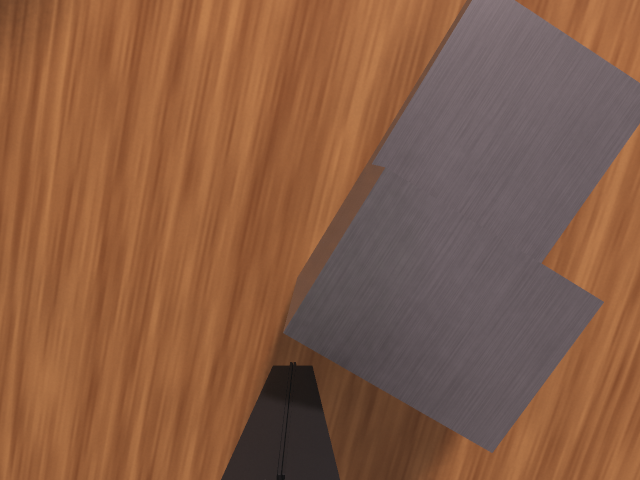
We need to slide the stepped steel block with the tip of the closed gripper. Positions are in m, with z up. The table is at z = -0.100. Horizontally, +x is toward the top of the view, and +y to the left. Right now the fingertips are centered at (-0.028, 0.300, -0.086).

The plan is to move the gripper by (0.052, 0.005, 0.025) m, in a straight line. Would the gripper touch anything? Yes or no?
Yes

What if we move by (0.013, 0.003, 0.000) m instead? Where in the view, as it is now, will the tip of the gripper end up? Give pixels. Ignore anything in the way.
(282, 341)
